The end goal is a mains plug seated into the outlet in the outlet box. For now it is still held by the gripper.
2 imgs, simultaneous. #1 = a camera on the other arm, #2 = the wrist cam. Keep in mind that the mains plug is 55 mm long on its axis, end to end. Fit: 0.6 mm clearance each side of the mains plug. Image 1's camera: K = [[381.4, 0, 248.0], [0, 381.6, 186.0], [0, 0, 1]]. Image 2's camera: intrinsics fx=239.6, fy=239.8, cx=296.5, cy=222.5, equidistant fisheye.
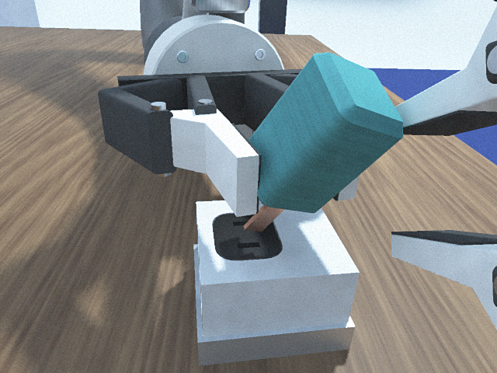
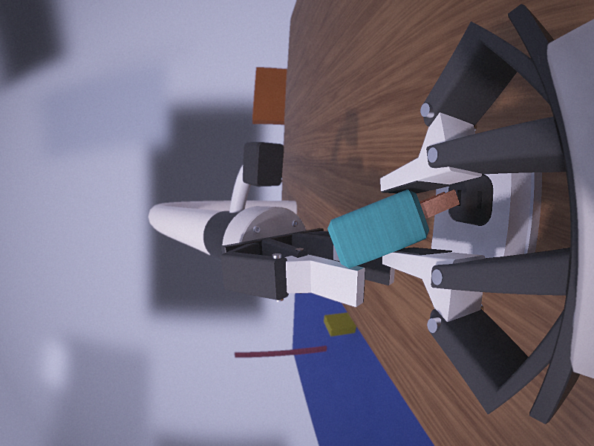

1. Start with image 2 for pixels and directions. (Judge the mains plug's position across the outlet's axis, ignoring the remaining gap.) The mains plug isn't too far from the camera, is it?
Yes, it is.
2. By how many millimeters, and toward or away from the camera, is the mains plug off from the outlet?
2.2 mm away from the camera.
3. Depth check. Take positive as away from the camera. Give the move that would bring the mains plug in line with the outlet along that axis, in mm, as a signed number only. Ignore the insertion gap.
-2.2
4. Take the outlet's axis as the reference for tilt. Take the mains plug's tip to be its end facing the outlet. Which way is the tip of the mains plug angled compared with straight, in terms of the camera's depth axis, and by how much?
Toward the camera, 24°
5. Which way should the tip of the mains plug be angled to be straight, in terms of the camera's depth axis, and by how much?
Away from the camera, 24°
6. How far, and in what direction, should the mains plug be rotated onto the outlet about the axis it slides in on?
10 degrees clockwise
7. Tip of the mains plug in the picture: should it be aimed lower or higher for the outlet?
lower
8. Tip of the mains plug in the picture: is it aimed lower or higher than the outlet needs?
higher
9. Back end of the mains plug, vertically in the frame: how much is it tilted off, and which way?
25°, down
